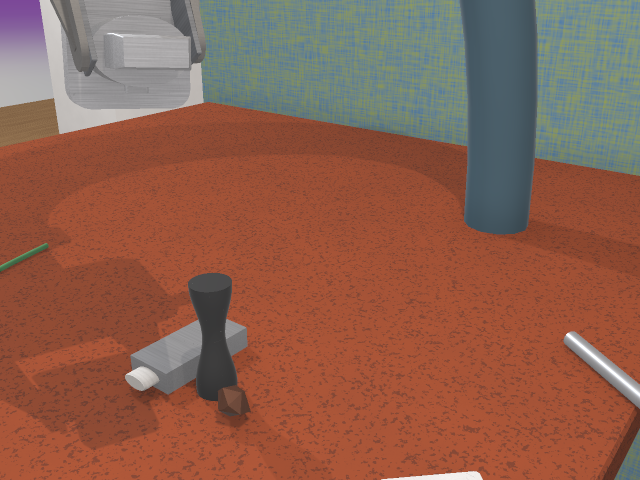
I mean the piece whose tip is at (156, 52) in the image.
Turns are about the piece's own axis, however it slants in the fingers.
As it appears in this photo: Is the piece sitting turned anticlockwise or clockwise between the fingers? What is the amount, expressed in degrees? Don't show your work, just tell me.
clockwise, 5°
